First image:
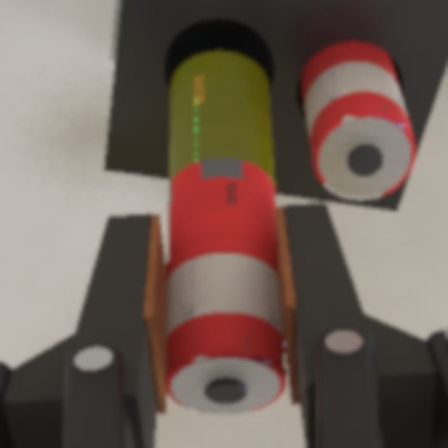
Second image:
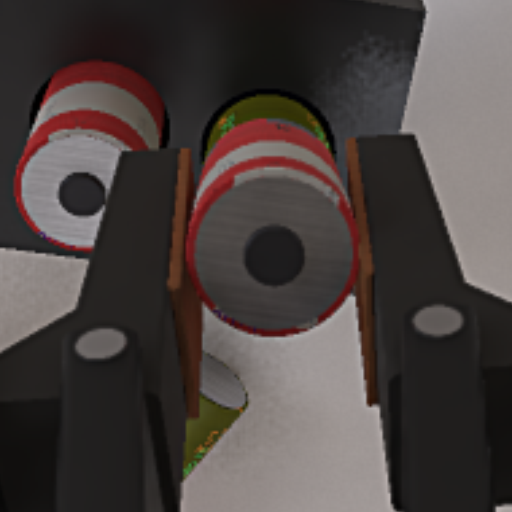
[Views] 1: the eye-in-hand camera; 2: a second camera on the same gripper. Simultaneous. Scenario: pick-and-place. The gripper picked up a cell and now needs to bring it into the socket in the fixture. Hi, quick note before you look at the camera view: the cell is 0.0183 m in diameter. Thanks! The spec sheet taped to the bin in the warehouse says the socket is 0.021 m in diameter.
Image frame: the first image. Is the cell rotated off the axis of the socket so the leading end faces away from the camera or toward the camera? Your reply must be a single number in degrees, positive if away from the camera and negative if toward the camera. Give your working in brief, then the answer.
Leading end at (220, 88)
50 mm back along its center line: (224, 306)
If it were straight, that would be at (224, 252)
The difference has a component of 59.5 px away from the camera
At about 5.01 px/mm, that's 59.5 / 5.01 = 11.9 mm
Its tail end leans asin(11.9 / 50) = 14° that way, so its leading end points toward the camera
Final answer: -14
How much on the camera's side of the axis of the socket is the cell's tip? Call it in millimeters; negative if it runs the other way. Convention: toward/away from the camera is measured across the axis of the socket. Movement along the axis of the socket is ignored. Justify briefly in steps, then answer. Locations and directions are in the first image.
The first image: leading end at (220, 88), socket at (219, 70)
The second image: leading end at (268, 155), socket at (268, 153)
Let g be the gap along the axis, d the offset away from the first image's camera, and s the offset to the right in the first image
s ≈ 0.0 mm
In the first image it looks 3.3 mm out along the axis: 0.46 g + 0.89 d = 3.3
In the second image it looks 0.4 mm out along the axis: 0.39 g - 0.92 d = 0.4
Solving: g = 4.4 mm, d = 1.4 mm
Final answer: -1.4
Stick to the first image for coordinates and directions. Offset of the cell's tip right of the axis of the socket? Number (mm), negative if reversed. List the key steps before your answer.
Leading end at (220, 88), socket at (219, 70)
Gap along the axis ≈ 4.4 mm
Pushed straight in, it lands at (219, 77)
Its miss has a component of 0.2 px right
Scale that way ≈ 5.28 px/mm
Offset = 0.2 / 5.28 = 0.0 mm
Final answer: 0.0
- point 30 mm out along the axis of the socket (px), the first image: (221, 156)
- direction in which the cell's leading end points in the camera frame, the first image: [-0.06, -0.83, 0.56]
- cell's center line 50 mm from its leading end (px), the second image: (272, 224)
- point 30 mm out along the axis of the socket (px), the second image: (270, 239)
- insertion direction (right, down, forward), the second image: [-0.08, -0.48, 0.87]
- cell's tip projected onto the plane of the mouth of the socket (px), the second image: (267, 144)
